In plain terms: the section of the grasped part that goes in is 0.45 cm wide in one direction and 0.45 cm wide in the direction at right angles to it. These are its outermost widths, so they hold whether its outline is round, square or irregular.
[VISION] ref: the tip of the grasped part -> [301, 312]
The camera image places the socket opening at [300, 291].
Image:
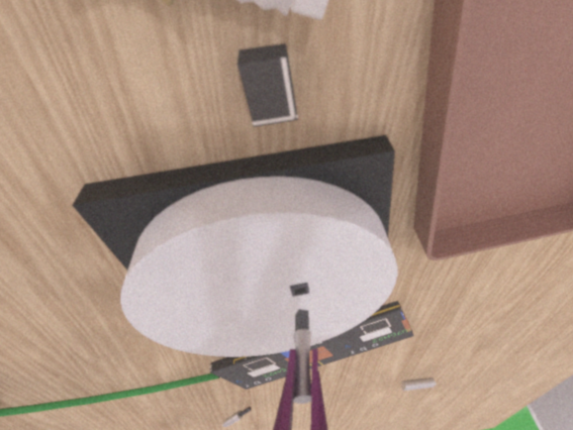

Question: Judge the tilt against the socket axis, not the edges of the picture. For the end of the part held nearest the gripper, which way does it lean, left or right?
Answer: left

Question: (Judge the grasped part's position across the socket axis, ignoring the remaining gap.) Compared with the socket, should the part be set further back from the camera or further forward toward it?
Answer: Further back

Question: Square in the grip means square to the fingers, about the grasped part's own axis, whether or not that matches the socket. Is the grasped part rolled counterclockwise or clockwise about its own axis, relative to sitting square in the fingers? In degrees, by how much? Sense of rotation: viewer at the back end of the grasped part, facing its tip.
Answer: Unclear from this view: probably between 38° clockwise and 5° counterclockwise. A closer look or another angle would help.

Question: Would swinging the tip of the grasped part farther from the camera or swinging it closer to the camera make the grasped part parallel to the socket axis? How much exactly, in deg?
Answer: closer, 2°

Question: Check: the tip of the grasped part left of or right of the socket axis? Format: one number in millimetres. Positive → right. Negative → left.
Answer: -0.1

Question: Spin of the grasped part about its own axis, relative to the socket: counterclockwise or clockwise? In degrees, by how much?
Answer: Unclear from this view: somewhere between 55° clockwise and 12° clockwise. I'd look again from closer, or from another side.

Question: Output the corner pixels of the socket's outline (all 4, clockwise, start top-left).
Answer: [293, 289], [304, 287], [306, 293], [295, 295]

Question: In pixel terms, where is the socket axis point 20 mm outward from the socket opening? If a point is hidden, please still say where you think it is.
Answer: [305, 339]

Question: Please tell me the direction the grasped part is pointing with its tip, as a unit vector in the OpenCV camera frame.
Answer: [-0.06, -0.58, 0.81]

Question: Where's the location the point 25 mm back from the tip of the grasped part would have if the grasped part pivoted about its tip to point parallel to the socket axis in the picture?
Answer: [309, 384]

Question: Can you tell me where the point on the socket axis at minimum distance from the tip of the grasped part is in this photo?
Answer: [302, 316]

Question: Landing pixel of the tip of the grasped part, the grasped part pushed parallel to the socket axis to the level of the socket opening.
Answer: [299, 286]

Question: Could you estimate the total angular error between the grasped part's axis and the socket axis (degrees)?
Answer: 6°
